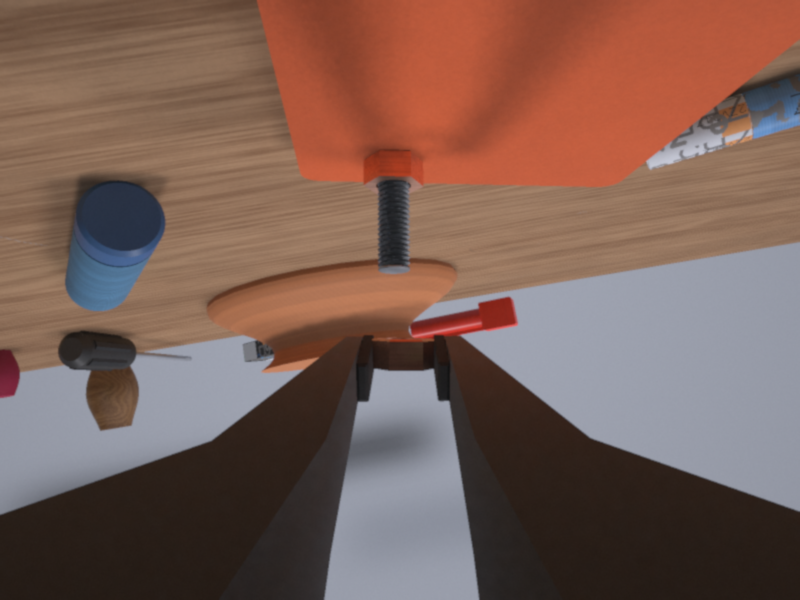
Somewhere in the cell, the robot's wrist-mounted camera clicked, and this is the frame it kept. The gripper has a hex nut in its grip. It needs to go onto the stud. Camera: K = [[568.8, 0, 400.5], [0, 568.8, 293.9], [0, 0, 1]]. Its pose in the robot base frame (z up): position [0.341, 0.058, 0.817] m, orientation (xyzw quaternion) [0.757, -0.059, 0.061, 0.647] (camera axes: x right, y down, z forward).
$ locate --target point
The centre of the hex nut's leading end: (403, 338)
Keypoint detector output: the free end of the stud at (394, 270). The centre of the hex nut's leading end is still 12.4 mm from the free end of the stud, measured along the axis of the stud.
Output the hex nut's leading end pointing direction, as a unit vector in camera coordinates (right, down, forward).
[0.01, -1.00, 0.04]
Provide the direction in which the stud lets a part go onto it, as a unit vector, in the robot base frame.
[0.16, -0.01, -0.99]
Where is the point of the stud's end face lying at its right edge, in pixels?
(410, 270)
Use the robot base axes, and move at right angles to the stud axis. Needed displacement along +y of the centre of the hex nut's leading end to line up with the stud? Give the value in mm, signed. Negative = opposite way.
-1.9
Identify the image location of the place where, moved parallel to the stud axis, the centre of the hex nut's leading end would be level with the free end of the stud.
(403, 268)
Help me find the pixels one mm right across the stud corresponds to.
5.6
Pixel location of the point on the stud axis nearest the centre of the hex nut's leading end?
(394, 339)
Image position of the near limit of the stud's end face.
(393, 267)
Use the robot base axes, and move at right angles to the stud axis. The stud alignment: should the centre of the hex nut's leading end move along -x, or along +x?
-x
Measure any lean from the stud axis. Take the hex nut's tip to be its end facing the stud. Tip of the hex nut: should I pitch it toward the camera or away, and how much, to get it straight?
Away, 7°
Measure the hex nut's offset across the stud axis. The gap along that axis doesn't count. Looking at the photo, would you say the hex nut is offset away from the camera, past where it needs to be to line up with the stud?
No
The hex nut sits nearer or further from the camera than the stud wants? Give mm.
Nearer, 1.9 mm.
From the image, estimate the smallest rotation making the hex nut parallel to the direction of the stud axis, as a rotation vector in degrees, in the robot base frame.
[-7, 1, -1]
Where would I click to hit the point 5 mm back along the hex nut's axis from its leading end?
(403, 367)
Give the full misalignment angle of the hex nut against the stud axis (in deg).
7°
